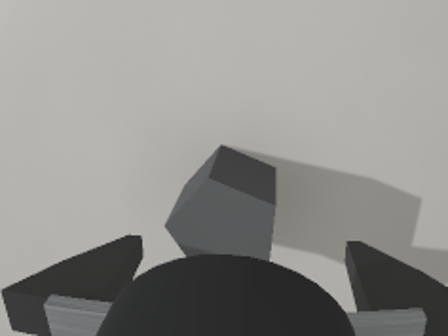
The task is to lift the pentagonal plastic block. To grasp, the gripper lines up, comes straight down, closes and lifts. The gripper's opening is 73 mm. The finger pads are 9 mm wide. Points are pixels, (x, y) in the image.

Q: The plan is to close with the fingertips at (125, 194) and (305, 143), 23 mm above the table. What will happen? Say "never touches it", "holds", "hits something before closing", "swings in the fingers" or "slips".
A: slips
